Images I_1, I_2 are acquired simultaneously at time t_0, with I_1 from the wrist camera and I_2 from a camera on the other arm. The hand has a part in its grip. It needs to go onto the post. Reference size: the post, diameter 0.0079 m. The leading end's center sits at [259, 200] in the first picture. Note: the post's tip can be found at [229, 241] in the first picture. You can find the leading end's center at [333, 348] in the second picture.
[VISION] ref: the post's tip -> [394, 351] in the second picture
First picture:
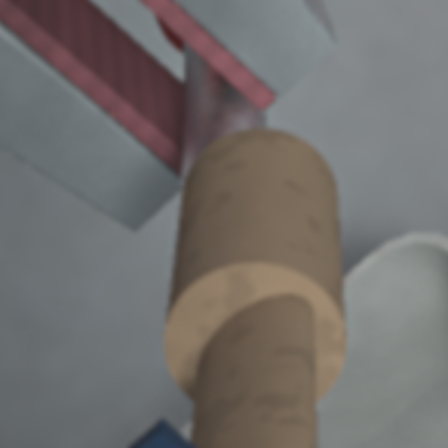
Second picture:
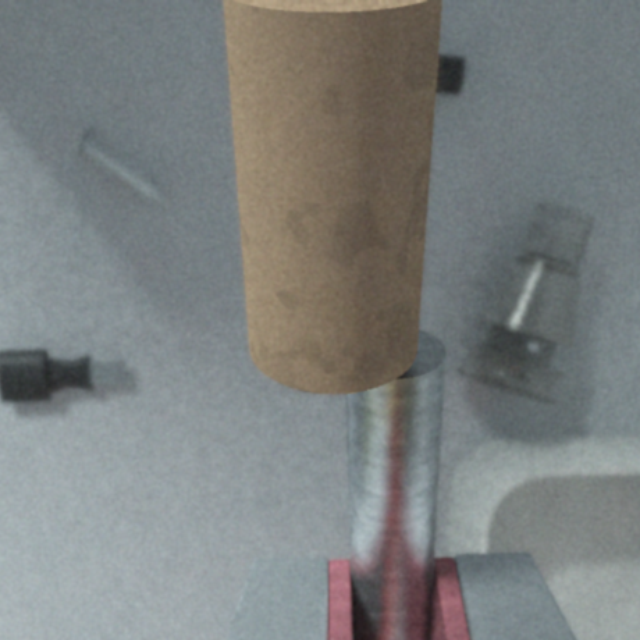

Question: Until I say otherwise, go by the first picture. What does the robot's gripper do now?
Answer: Tilt the part's back end 2° right, pivoting on its leading end. Move the part 0.27 cm left and 0.42 cm away from the camera. Then guide it straight on.
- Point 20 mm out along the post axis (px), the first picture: [233, 359]
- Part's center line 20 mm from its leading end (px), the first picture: [255, 315]
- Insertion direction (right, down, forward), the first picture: [0.06, -0.51, 0.86]
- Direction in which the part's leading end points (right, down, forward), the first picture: [0.10, -0.51, 0.86]
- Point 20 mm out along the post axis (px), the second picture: [398, 80]
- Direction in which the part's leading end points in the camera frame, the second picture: [0.01, 0.79, 0.61]
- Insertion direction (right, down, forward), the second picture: [0.04, 0.81, 0.59]
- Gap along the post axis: 0.13 cm
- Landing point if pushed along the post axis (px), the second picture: [333, 362]
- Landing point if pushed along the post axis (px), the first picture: [259, 193]
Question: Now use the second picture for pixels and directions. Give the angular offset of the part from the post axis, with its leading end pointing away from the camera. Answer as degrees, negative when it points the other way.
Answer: 2
